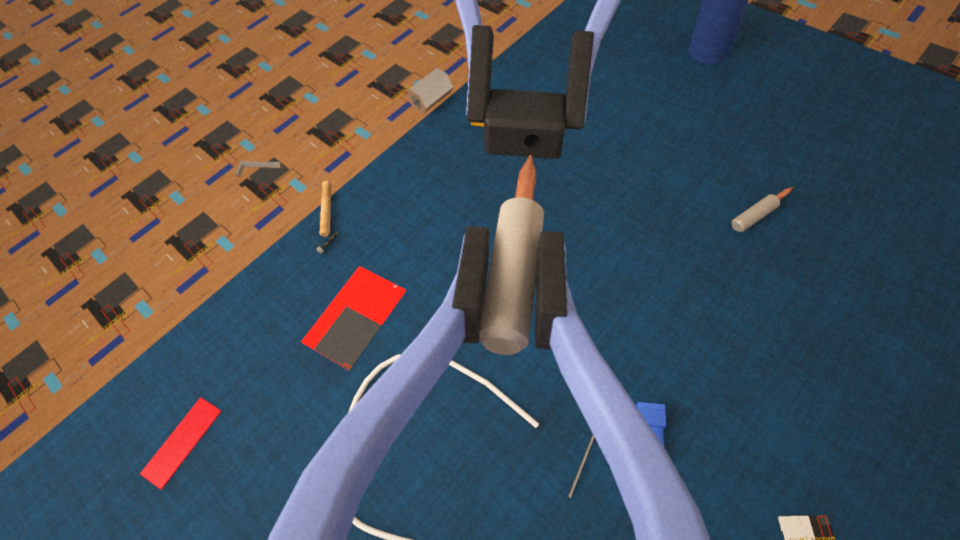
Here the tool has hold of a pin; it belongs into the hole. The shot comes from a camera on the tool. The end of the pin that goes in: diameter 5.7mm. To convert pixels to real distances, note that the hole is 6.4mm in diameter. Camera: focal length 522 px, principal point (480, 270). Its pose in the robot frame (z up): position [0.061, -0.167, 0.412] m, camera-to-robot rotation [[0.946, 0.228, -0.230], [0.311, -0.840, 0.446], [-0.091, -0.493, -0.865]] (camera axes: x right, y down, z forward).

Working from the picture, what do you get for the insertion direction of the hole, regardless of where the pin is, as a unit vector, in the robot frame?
[-0.21, 0.97, -0.09]
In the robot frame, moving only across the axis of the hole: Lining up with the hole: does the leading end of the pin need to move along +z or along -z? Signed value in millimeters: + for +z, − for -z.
-5.6
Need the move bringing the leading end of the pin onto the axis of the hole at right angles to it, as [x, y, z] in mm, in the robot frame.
[0.0, -0.5, -5.6]
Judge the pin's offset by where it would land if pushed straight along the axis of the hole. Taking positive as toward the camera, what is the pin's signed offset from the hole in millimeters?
+5.6 mm
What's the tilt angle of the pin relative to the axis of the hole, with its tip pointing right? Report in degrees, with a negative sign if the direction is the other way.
2.6
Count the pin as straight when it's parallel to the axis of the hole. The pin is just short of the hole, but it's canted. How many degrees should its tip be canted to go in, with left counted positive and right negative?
+2.6°
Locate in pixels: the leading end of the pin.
(530, 155)
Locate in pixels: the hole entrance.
(532, 141)
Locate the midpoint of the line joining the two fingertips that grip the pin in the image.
(513, 247)
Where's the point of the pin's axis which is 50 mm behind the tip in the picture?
(512, 277)
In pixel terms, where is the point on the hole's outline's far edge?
(532, 148)
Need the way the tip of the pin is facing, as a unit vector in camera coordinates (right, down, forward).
[0.16, -0.81, 0.56]
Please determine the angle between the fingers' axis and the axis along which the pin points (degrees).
13.9°
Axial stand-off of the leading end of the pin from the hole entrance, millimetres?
13.5 mm
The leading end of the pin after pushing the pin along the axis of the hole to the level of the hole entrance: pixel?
(532, 129)
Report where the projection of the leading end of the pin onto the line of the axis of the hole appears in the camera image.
(530, 168)
